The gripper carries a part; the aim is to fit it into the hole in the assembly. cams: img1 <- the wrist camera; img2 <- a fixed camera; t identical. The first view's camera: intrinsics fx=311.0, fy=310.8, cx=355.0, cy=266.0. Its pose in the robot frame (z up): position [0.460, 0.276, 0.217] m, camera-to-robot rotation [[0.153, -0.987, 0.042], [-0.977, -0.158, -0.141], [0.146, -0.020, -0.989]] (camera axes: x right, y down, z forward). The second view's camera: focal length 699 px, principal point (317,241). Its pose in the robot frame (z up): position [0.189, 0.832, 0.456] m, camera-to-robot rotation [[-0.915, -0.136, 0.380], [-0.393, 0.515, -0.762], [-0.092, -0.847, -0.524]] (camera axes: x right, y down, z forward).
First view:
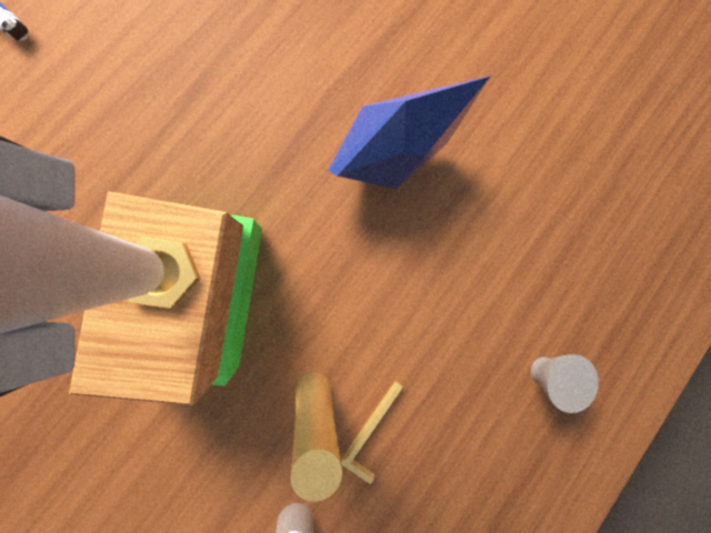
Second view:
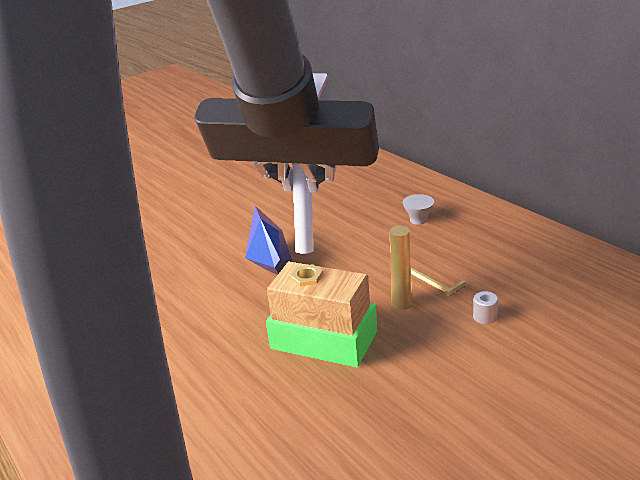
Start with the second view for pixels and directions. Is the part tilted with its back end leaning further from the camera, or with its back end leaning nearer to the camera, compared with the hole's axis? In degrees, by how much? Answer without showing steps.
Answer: 15 deg further

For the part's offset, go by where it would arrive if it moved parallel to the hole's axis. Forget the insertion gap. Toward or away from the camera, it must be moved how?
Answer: Toward the camera

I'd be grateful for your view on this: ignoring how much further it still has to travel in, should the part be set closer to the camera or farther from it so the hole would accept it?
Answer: closer

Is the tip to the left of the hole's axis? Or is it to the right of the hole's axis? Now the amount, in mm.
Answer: 0.8 mm right

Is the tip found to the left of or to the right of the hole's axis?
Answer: Right

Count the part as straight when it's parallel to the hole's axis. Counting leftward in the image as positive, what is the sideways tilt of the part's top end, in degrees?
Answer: -5°

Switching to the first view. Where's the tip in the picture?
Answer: (134,271)

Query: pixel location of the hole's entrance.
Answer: (156,272)

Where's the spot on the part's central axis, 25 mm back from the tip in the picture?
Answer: (111,270)

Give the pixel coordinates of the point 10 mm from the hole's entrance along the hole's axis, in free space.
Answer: (143,272)

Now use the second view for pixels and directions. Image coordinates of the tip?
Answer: (304,250)

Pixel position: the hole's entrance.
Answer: (306,273)

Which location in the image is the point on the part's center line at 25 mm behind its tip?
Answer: (303,225)

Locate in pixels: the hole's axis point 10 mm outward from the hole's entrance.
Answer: (305,264)

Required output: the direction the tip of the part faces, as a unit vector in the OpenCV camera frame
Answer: [0.03, 0.96, 0.29]

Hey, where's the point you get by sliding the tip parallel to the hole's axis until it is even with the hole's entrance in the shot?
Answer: (307,270)

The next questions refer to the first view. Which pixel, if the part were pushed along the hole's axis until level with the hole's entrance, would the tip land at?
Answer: (166,271)
